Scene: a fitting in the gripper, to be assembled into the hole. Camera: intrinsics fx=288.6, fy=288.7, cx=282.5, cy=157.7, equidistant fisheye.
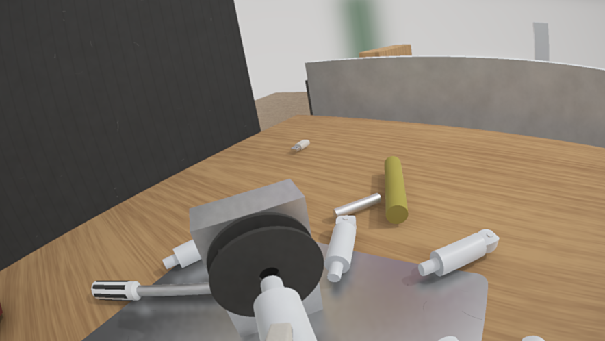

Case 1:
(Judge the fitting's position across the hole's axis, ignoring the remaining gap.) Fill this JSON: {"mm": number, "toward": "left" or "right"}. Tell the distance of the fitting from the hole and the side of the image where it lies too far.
{"mm": 0.8, "toward": "left"}
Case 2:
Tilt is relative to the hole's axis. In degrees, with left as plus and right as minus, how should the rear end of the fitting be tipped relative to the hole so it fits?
-4°
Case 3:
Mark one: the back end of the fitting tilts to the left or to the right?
left
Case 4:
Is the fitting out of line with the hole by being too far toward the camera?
Yes
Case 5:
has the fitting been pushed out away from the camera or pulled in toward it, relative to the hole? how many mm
pulled in toward the camera, 5.8 mm
